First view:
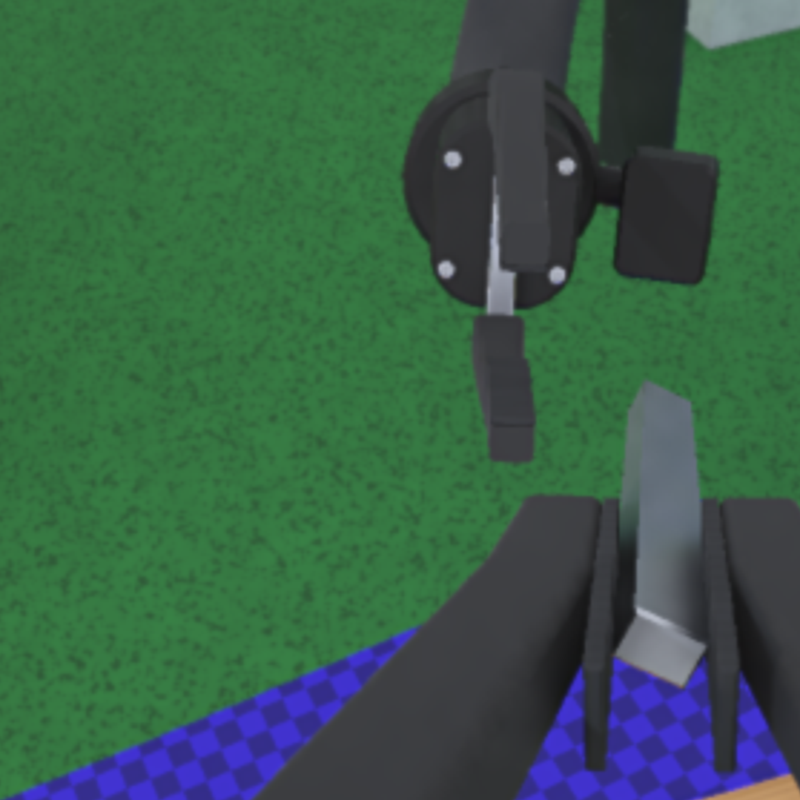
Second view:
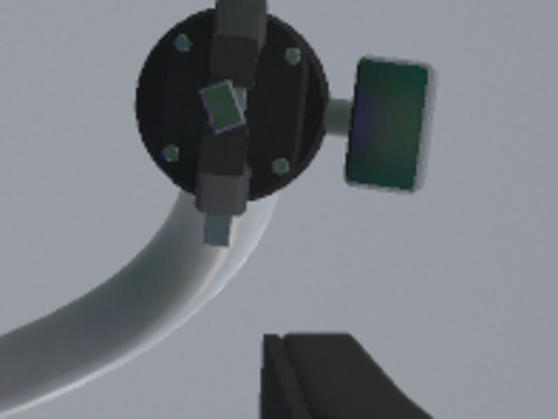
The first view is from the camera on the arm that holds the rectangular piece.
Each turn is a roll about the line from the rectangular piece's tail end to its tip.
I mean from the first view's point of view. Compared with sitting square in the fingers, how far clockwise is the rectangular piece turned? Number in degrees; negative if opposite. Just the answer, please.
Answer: 26.6

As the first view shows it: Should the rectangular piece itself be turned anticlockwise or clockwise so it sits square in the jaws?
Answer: anticlockwise

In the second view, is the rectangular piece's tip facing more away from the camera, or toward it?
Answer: toward
